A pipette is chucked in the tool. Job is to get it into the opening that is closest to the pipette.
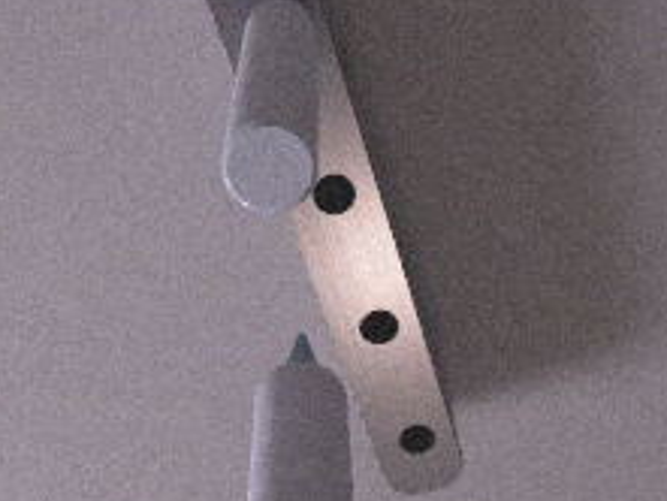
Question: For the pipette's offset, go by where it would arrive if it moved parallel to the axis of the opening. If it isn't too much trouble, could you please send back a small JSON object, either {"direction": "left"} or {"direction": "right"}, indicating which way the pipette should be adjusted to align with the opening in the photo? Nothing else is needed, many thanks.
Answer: {"direction": "right"}
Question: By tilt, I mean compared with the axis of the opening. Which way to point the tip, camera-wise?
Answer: Toward the camera.
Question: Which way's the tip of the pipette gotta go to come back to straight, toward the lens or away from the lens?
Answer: Toward
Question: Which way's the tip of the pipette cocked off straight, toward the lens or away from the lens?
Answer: Away
